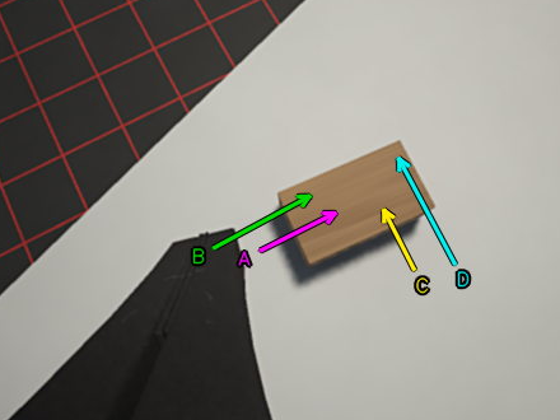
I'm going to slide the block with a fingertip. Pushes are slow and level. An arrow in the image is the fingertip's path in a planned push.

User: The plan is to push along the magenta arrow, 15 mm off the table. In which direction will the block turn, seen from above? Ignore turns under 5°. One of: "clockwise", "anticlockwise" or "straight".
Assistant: straight
